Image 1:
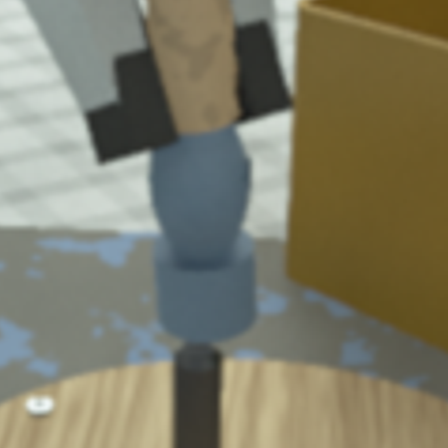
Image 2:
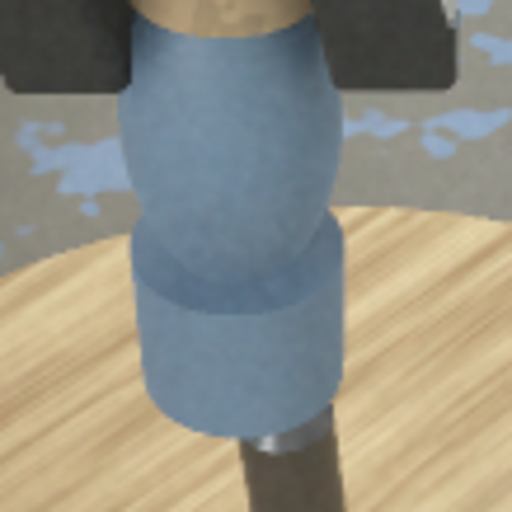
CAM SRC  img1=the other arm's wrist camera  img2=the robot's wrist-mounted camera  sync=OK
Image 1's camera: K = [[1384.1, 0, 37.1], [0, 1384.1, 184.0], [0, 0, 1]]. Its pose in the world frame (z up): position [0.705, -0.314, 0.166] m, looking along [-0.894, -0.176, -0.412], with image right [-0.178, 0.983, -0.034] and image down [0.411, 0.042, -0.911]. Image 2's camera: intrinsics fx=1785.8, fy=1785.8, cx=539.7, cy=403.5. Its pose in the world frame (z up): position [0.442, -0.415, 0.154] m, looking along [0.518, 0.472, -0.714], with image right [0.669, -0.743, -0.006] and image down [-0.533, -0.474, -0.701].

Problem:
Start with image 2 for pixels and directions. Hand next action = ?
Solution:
Tilt the held piece's back end 5 degrees to the left, pivoting on its leading end. Move the held piece 2.6 mm to the right. Then guide it straight on.
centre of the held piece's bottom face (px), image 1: [207, 316]
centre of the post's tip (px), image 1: [198, 349]
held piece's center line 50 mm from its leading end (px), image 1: [189, 34]
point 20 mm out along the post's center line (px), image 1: [199, 241]
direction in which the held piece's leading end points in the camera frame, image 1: [0.11, 0.89, 0.45]
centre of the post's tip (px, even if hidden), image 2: [281, 403]
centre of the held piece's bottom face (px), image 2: [244, 368]
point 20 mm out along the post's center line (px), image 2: [253, 221]
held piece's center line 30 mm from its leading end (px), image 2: [228, 65]
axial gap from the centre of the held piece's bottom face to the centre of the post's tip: 5.0 mm
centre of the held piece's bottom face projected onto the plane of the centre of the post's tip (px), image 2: [251, 411]
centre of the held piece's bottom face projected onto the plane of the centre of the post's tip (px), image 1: [206, 342]
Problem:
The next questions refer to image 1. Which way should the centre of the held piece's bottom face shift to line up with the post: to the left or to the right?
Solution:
left
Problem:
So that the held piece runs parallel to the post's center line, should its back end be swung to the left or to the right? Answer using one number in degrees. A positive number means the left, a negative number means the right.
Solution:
-4
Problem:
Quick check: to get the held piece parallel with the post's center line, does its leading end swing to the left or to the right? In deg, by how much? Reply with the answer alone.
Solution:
left, 4 degrees
